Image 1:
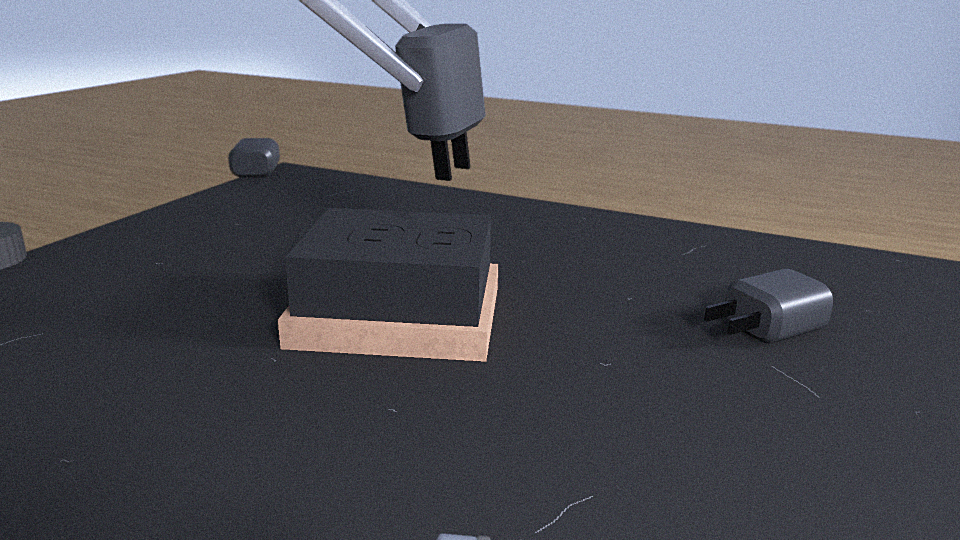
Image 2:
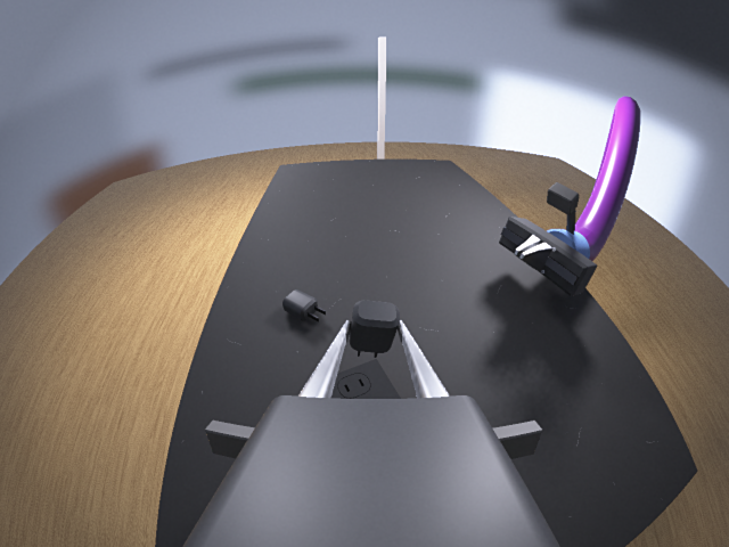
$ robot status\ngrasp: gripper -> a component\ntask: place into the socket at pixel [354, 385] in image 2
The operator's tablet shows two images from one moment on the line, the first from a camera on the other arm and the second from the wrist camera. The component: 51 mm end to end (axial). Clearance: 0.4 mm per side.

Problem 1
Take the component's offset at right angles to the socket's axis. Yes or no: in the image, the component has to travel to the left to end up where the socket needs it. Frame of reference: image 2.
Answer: Yes
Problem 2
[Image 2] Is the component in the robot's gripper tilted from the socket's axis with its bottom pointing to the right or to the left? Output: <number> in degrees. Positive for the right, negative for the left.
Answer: -7
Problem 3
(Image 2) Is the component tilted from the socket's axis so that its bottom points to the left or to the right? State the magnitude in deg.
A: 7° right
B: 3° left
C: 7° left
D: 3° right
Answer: C
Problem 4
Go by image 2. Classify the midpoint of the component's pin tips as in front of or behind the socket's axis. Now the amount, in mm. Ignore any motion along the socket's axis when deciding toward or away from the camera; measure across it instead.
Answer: behind, 10.2 mm
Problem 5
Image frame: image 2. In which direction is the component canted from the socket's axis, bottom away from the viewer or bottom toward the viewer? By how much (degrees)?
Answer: away, 4°
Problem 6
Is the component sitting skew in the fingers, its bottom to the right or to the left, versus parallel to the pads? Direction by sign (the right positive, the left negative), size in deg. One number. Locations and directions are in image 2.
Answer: -8
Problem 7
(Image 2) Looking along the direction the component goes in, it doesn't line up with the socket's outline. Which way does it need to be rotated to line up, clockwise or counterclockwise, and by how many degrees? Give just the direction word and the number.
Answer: counterclockwise 26
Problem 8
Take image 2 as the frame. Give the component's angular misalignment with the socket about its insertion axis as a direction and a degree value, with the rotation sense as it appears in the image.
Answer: clockwise 26 deg
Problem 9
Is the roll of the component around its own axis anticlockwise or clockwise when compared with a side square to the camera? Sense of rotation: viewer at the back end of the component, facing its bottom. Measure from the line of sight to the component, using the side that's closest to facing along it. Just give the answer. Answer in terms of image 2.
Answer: anticlockwise
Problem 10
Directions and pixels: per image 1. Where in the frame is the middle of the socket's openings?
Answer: (444,238)
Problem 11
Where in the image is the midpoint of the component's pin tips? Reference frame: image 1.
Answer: (453,174)
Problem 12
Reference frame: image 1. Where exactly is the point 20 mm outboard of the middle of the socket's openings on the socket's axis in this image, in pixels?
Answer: (444,190)
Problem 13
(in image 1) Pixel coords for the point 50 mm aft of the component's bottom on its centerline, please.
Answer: (436,33)
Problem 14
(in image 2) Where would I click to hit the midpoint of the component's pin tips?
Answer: (366,353)
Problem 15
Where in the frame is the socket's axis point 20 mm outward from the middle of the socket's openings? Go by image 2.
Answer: (353,372)
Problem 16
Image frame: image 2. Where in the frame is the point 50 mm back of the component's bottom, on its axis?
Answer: (377,311)
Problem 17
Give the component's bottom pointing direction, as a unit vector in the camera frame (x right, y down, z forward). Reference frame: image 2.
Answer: [-0.12, 0.74, 0.67]
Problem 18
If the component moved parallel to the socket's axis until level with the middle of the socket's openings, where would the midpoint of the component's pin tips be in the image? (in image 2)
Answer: (366,374)
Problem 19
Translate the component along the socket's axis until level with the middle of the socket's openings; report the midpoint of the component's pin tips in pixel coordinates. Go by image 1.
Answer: (452,251)
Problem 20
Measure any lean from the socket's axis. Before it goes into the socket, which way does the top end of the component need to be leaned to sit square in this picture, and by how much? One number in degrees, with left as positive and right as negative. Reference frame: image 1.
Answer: -7°
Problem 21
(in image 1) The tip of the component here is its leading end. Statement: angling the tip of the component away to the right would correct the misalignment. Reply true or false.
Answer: false
